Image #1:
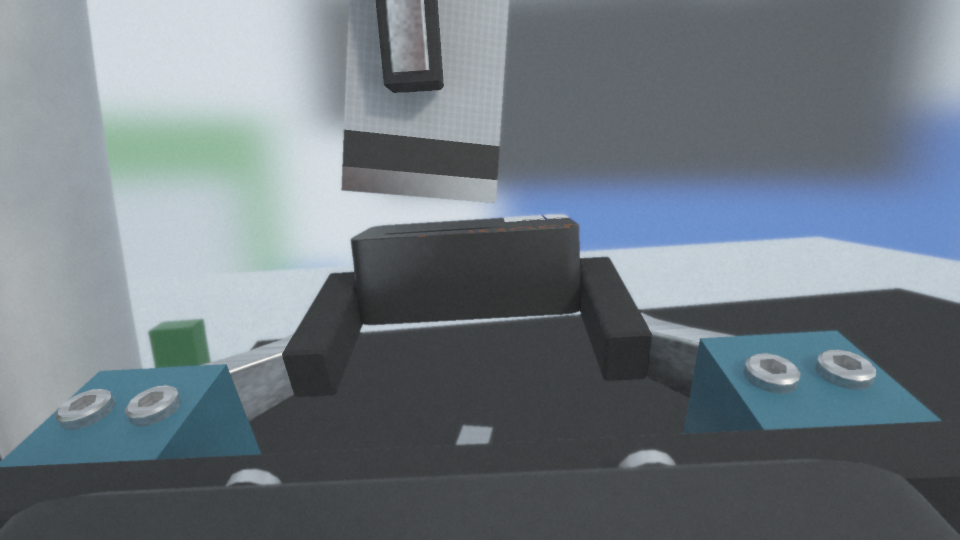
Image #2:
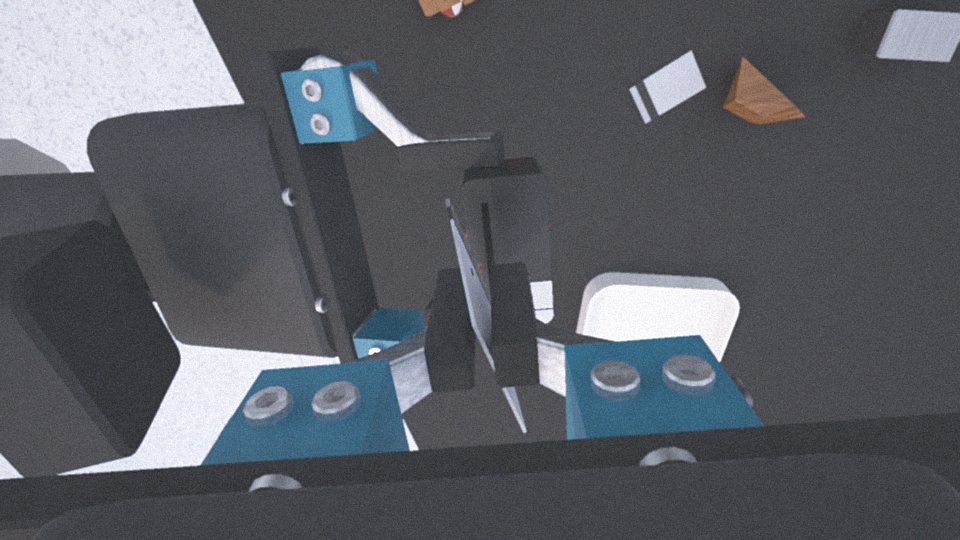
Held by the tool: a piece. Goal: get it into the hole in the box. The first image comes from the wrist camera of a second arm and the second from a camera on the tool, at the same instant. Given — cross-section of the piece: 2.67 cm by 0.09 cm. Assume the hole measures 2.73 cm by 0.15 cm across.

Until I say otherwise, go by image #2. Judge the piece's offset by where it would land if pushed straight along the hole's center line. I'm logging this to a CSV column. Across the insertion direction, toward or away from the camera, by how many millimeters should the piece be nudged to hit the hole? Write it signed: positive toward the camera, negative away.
-5.1
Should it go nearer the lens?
No
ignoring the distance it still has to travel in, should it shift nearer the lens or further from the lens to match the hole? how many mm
further from the lens, 5.1 mm
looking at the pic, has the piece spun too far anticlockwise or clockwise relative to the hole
anticlockwise
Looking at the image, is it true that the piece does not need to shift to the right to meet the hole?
No
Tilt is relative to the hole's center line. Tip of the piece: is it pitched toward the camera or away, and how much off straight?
Toward, 6°
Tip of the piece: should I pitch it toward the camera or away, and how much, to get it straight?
Away, 6°
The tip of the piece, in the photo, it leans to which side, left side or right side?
left
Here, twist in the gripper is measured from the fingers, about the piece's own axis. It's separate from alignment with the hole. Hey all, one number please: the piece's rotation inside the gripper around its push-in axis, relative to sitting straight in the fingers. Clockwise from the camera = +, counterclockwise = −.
-13°
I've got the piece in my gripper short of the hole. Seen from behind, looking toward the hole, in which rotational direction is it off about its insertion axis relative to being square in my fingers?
Counter-clockwise
